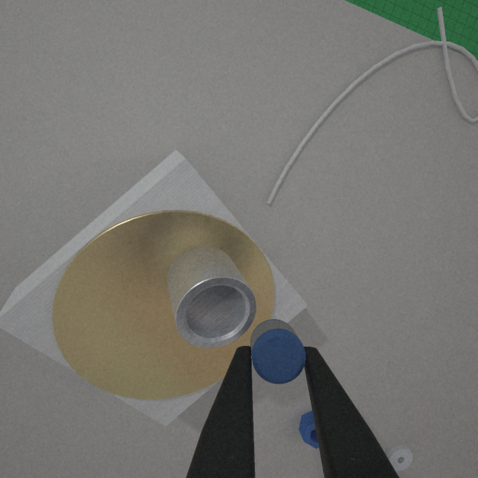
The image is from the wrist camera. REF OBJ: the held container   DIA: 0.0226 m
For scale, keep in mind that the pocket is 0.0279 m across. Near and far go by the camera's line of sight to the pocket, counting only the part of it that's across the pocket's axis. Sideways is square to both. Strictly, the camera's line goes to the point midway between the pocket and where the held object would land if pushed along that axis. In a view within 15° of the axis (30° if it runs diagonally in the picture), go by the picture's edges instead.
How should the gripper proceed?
Swing the held container's tail end 6° right and 27° farther from the camera, pivoting on its leading end. Move the held container 17 mm left and 27 mm closer to the camera. Then push it straight in.
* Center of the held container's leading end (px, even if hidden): (273, 341)
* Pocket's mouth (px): (217, 314)
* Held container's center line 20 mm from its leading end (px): (278, 356)
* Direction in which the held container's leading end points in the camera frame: [-0.01, 0.00, 1.00]
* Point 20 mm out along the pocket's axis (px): (229, 342)
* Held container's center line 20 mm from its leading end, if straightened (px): (291, 371)
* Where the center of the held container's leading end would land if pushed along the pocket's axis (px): (269, 336)
